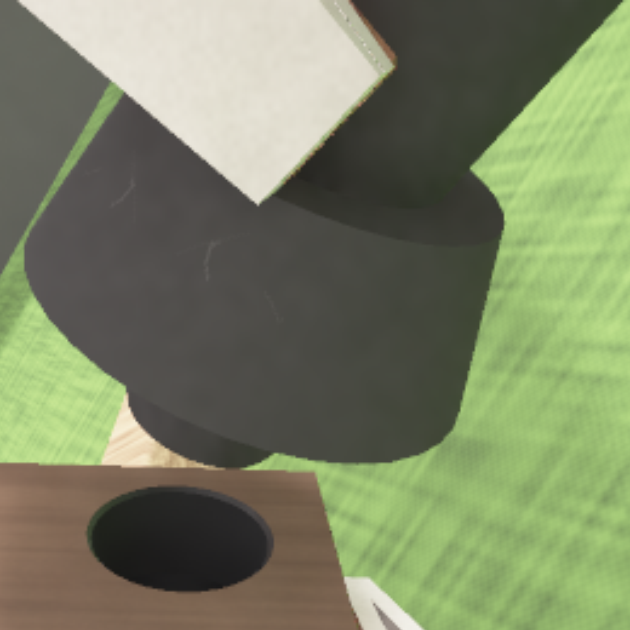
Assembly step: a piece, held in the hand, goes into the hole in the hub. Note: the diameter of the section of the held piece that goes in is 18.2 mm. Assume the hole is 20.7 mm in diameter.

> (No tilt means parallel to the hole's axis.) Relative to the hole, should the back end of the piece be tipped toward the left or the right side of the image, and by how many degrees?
Toward the left side, 16.4 degrees
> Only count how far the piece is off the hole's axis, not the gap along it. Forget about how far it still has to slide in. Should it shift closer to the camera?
Yes
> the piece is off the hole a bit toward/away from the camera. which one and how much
away, 4.0 mm
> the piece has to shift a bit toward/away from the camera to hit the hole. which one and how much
toward, 4.0 mm
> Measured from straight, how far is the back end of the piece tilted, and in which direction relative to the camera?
6.0°, toward the camera
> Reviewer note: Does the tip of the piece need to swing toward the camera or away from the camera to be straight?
The tip needs to swing 6.0° toward the camera.
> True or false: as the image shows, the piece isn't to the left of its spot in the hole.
True
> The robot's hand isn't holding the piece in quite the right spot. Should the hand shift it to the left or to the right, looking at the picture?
It should shift it to the left.
